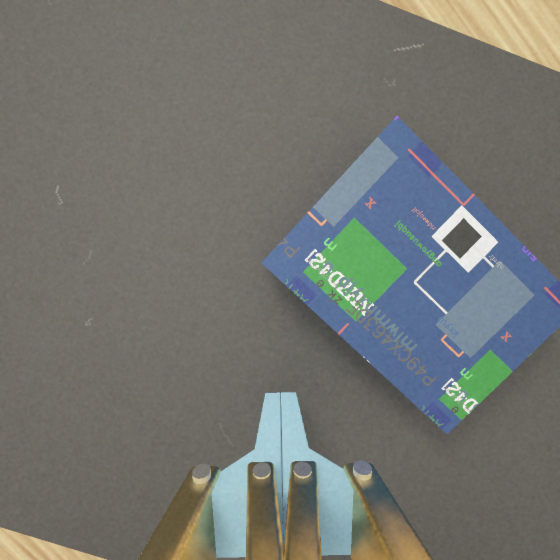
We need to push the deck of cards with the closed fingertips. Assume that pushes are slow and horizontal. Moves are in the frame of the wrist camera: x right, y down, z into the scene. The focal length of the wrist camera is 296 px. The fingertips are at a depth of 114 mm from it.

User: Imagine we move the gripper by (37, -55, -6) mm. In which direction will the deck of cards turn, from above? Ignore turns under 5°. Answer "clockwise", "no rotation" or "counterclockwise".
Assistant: clockwise

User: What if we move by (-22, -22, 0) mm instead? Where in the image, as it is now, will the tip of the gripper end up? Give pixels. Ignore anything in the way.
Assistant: (223, 359)
